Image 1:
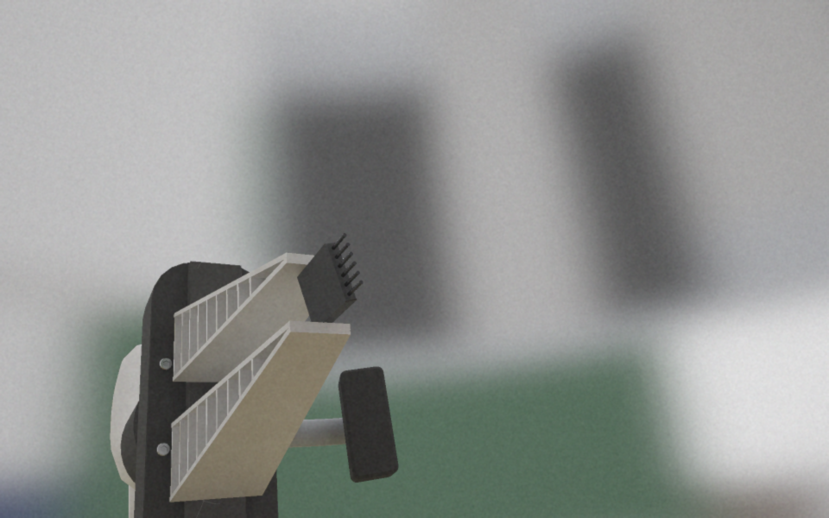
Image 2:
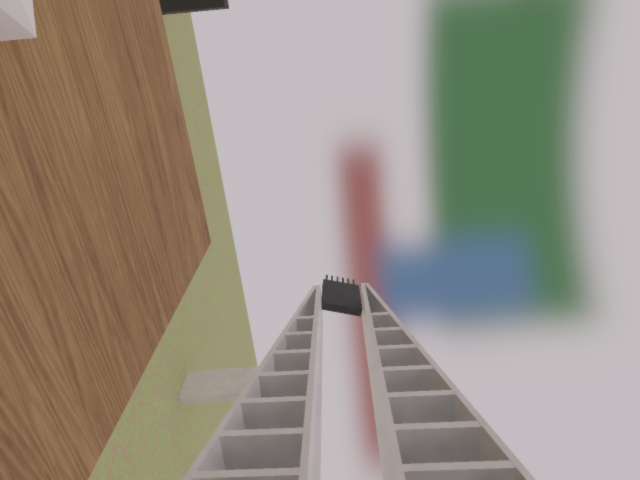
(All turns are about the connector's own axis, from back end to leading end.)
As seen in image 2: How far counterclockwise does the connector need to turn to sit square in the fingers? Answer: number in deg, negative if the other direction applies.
14.6

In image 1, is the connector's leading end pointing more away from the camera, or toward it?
toward

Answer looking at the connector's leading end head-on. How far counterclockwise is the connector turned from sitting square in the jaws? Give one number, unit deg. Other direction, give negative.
14.6
